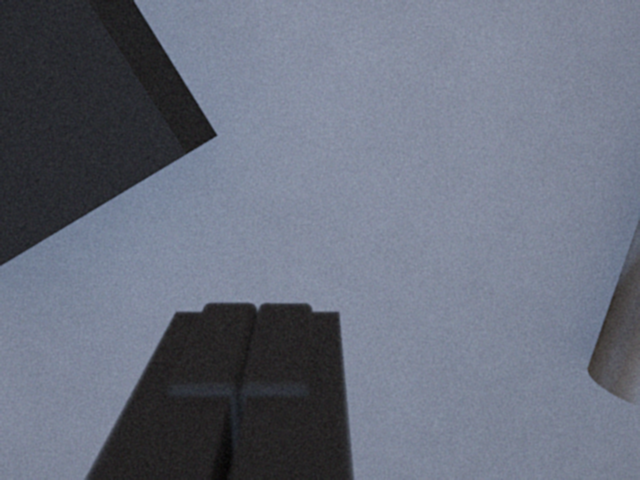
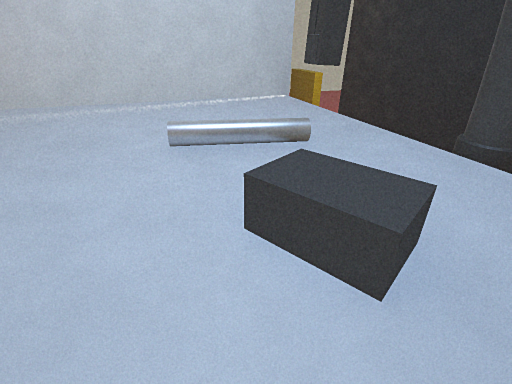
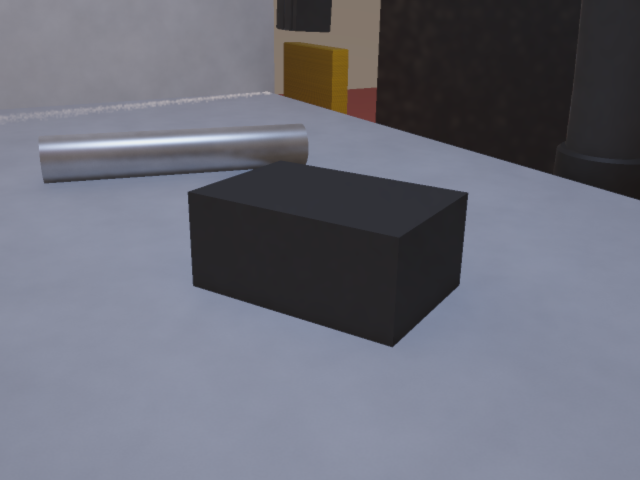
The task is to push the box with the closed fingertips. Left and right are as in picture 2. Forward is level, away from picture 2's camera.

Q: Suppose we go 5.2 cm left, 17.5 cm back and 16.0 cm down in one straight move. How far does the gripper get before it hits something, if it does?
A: About 10.9 cm
